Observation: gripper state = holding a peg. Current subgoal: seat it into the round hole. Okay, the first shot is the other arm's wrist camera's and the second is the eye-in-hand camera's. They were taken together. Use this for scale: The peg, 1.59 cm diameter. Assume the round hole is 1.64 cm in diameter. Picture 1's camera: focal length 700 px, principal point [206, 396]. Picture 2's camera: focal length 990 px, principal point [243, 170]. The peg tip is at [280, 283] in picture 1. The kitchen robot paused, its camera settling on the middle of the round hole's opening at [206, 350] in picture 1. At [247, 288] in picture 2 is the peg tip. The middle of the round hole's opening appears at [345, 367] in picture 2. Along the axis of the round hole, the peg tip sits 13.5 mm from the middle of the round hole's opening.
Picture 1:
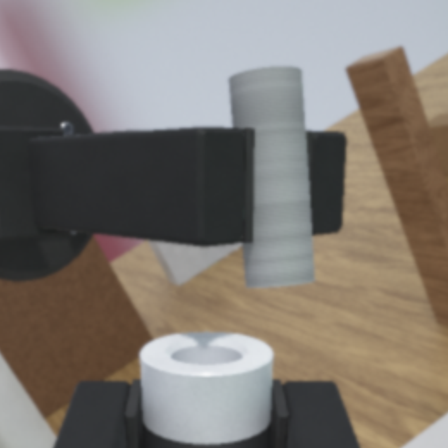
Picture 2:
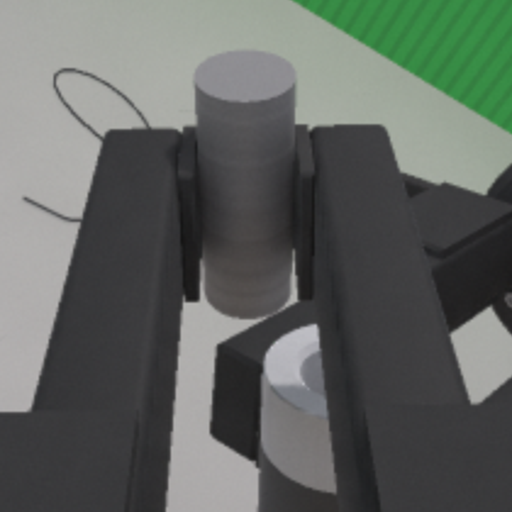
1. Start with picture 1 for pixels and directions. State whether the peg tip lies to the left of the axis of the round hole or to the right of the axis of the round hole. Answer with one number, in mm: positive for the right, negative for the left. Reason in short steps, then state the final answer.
Tip at [280, 283], round hole at [206, 350]
Gap along the axis ≈ 13.5 mm
Pushed straight in, it lands at [277, 340]
Its miss has a component of 70.8 px to the right
Scale that way ≈ 4.31 px/mm
Offset = 70.8 / 4.31 = 16.4 mm
Answer: 16.4

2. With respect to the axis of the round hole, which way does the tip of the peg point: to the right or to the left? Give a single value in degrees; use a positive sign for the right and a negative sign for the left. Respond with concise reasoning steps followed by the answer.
Tip at [280, 283]
30 mm back along its center line: [270, 147]
If it were straight, that would be at [285, 145]
The difference has a component of 14.6 px to the left
At about 4.62 px/mm, that's 14.6 / 4.62 = 3.2 mm
Its rear end leans asin(3.2 / 30) = 6° that way, so its tip points to the right
Answer: 6

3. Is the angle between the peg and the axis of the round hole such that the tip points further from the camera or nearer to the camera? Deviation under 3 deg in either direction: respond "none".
nearer

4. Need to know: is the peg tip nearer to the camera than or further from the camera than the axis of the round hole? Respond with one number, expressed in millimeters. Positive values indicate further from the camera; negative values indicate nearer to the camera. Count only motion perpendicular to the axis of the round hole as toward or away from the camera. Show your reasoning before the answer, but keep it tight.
Picture 1: tip at [280, 283], round hole at [206, 350]
Picture 2: tip at [247, 288], round hole at [345, 367]
Let g be the gap along the axis, d the offset away from picture 1's camera, and s the offset to the right in picture 1
s ≈ 16.4 mm
In picture 1 it looks 15.4 mm out along the axis: 0.95 g + 0.32 d - 0.02 s = 15.4
In picture 2 it looks 12.3 mm out along the axis: 0.81 g - 0.48 d + 0.35 s = 12.3
Solving: g = 13.5 mm, d = 9.1 mm
Answer: 9.1

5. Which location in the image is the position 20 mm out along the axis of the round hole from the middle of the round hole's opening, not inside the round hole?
[206, 262]

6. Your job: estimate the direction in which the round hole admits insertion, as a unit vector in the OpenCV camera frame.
[0.00, 0.93, 0.38]

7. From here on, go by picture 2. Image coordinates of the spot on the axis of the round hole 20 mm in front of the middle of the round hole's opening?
[352, 273]

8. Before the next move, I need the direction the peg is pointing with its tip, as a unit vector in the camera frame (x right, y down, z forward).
[0.01, 0.81, 0.59]

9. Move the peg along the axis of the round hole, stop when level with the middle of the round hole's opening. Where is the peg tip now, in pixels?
[246, 350]

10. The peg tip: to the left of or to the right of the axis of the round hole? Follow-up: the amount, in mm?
left, 18.4 mm
